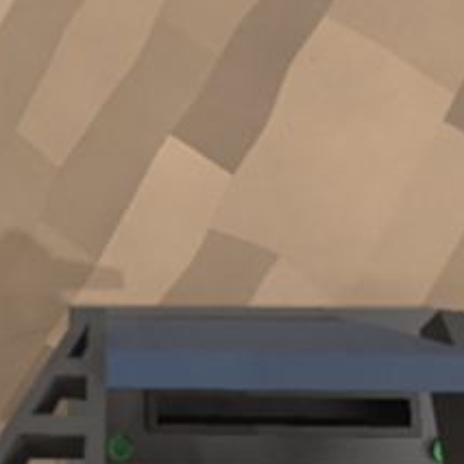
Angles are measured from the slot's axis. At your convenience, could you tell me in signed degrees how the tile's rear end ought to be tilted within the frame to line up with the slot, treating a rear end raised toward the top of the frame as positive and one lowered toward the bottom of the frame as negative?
+7°
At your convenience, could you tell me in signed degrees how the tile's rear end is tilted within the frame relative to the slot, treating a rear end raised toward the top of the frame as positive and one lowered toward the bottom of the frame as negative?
-7°
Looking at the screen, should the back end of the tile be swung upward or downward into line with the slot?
upward
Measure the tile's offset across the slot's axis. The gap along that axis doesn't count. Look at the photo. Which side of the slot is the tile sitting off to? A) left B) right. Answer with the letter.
A
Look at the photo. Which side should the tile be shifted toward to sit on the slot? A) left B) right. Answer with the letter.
B
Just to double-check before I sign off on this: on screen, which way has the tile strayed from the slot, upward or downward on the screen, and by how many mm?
Upward, 18 mm
